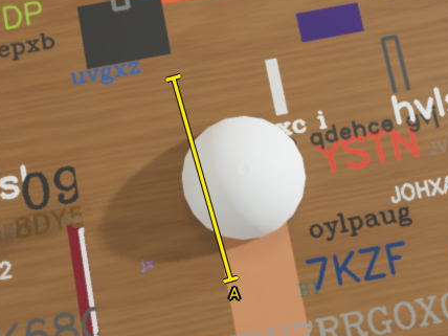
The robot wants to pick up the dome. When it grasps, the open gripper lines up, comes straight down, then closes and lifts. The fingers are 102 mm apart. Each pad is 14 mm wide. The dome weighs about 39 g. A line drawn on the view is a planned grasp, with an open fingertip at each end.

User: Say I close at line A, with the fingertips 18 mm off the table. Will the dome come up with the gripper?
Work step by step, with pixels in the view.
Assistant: Open fingertips: (173, 77) and (230, 279)
Way in: clear.
The fingers overlap it by 11 mm from their tips.
They meet a corner or a slope.
That's too steep for friction to hold.
Answer: No
